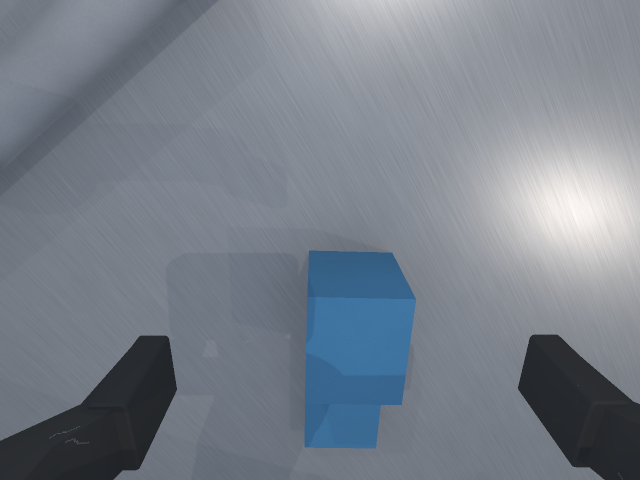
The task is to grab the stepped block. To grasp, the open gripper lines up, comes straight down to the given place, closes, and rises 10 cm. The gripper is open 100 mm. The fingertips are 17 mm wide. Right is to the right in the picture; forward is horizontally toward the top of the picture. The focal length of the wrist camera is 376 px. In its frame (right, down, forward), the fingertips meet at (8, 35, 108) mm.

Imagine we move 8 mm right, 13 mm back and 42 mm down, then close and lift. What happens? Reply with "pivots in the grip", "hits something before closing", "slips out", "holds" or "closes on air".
closes on air
